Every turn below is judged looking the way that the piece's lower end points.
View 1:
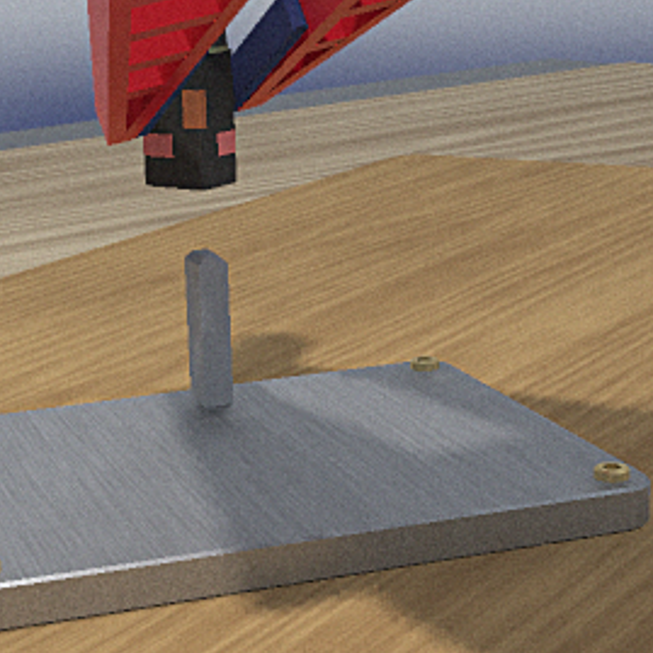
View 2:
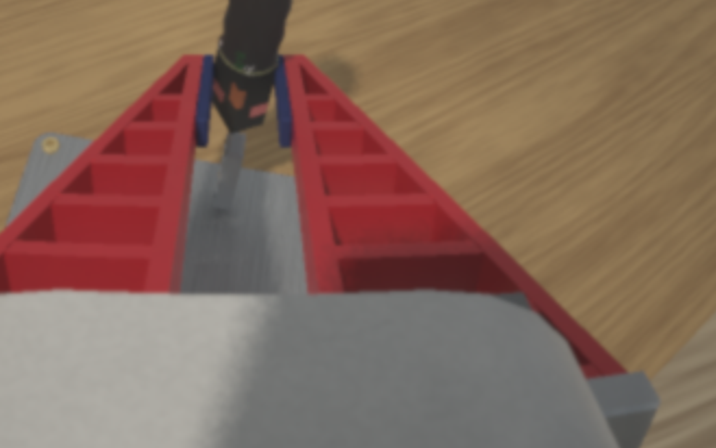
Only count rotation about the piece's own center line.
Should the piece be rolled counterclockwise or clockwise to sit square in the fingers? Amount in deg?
26.5° clockwise

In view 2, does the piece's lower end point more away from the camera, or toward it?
away

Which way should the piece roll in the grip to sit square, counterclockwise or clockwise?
clockwise
